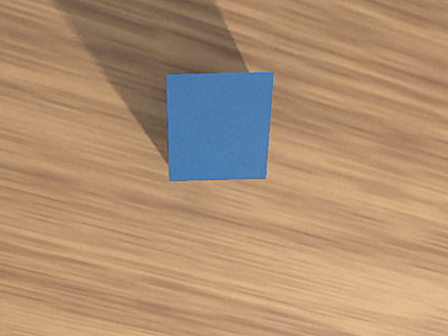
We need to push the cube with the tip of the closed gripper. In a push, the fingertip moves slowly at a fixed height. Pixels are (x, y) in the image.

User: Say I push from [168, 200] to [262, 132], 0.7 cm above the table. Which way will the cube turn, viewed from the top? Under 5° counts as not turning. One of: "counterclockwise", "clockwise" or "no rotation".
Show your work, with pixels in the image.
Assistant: In the image, it goes mostly right.
The center of mass is at [212, 125].
The push's line passes below the center of mass.
Pushing right, below the center of mass, turns it counterclockwise.
Answer: counterclockwise
